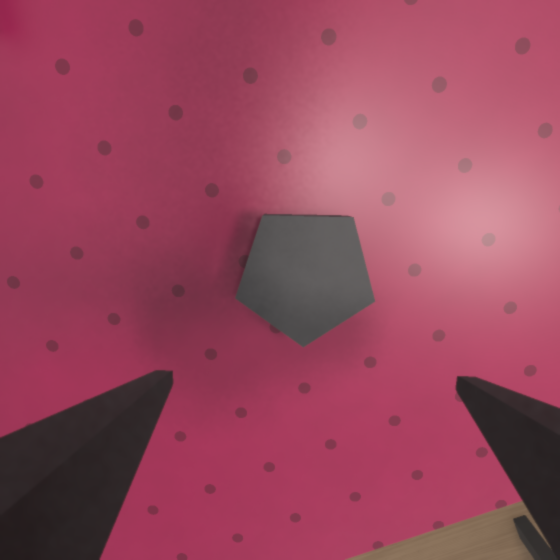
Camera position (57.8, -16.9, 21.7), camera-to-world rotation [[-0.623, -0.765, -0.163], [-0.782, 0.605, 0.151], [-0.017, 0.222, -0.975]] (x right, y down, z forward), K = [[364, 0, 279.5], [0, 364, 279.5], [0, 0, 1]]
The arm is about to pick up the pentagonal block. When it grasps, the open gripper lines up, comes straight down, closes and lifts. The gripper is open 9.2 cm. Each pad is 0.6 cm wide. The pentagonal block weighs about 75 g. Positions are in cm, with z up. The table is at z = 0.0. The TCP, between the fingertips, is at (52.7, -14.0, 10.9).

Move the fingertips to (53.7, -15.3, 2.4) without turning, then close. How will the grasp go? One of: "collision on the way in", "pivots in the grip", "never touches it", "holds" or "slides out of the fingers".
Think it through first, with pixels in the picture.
Open fingertips: (225, 276) and (394, 278)
Their height above the table: 2.4 cm
Way in: clear.
Between the pads: nothing. They close 0.3 cm short of it.
Answer: never touches it
